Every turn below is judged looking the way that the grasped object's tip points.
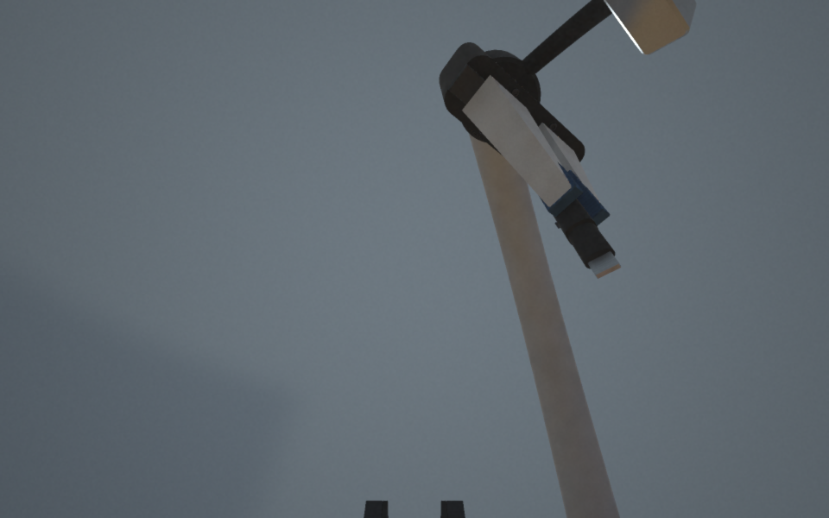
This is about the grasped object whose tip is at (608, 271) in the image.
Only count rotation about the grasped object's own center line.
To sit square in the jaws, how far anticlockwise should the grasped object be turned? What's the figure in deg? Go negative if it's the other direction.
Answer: -15
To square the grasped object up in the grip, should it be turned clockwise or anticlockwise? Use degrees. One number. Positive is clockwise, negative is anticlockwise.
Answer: 15
